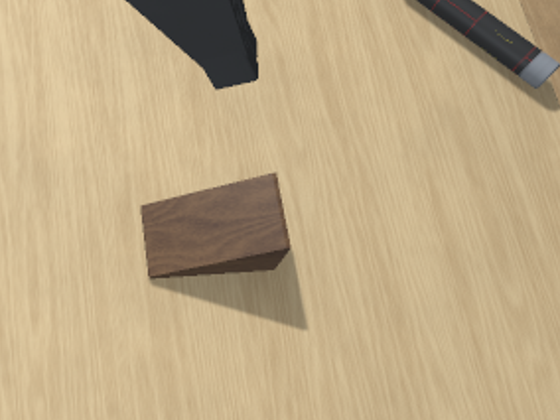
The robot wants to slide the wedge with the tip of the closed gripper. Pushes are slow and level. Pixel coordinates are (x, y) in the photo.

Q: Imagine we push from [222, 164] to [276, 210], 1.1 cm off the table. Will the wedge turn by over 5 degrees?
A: Yes.
